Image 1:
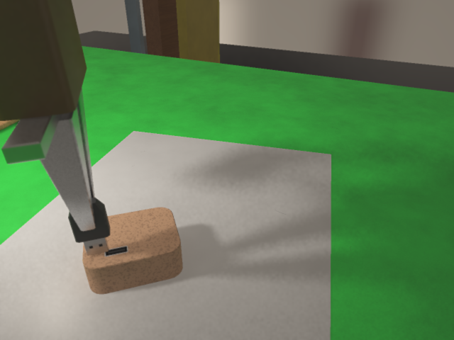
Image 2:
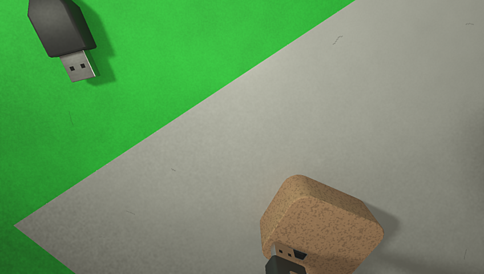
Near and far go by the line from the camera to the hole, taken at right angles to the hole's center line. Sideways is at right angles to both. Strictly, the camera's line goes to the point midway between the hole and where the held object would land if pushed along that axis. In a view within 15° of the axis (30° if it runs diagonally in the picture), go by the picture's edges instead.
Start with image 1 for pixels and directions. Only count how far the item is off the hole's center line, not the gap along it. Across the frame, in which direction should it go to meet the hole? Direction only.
right

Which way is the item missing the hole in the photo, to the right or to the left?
It's missing it to the left.

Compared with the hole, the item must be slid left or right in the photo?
Right
